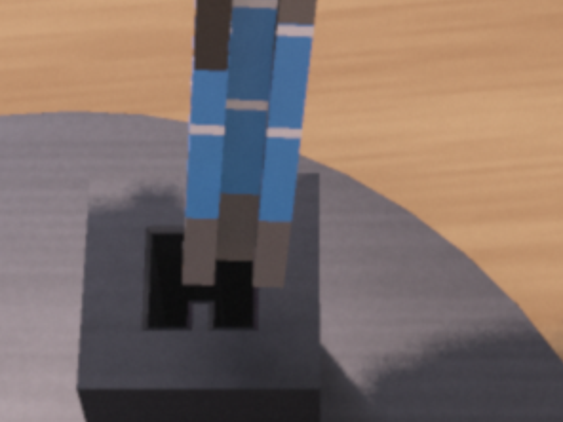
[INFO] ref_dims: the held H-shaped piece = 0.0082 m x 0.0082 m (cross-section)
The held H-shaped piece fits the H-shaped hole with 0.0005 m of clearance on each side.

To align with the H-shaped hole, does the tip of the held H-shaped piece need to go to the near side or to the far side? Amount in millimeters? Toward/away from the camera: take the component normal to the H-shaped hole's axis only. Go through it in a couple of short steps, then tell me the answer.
Leading end at [233, 244], H-shaped hole at [201, 277]
Gap along the axis ≈ 10.1 mm
Pushed straight in, it lands at [238, 295]
Its miss has a component of 21.9 px to the near side
Scale that way ≈ 10.48 px/mm
Offset = 21.9 / 10.48 = 2.1 mm
So: Far side, 2.1 mm

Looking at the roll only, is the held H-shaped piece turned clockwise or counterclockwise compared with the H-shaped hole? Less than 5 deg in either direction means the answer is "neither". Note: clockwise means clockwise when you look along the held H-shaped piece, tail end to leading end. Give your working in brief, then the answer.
Across its leading end, its midline runs from [183, 242] to [283, 246]
Matched to the H-shaped hole, that would run from [183, 242] to [283, 246]
So it's rolled about 0°
So: neither

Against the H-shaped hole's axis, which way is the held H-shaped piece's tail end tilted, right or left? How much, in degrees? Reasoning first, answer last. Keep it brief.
Leading end at [233, 244]
20 mm back along its center line: [246, 88]
If it were straight, that would be at [223, 124]
The difference has a component of 26.4 px right
At about 13.47 px/mm, that's 26.4 / 13.47 = 2.0 mm
Its tail end leans asin(2.0 / 20) = 6° that way, so its leading end points left
So: Right, 6 deg

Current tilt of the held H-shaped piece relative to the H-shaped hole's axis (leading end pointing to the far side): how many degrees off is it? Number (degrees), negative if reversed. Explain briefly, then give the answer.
If it were straight, the held H-shaped piece would be seen about 26° from end-on
It's seen about 35° from end-on
Its tail end leans 35 - 26 = 9° to the far side, so its leading end points to the near side
So: -9

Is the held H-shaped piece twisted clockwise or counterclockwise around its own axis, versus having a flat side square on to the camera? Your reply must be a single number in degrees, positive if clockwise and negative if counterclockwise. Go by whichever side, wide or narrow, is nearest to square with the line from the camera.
-3

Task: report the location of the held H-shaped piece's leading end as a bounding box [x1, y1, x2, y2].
[182, 202, 283, 287]

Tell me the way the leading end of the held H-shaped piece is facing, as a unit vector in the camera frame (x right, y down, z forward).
[-0.07, 0.66, 0.75]

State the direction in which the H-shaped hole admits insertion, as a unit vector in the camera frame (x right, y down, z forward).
[0.01, 0.53, 0.85]
